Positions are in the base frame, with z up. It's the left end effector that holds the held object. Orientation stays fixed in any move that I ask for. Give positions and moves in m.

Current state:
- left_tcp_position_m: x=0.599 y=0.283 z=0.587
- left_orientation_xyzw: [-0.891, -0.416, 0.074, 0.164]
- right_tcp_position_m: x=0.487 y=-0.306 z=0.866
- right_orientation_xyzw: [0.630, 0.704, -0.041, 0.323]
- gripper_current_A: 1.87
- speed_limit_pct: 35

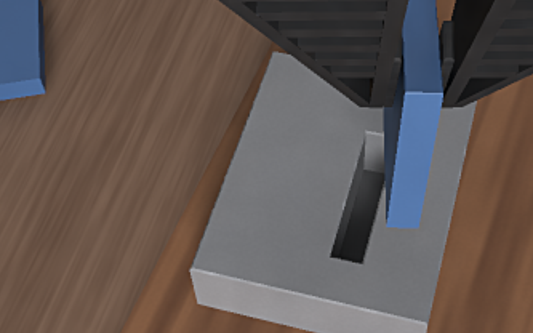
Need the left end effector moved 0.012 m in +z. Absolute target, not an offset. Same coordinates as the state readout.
x=0.599 y=0.283 z=0.599

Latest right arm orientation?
[0.630, 0.704, -0.041, 0.323]
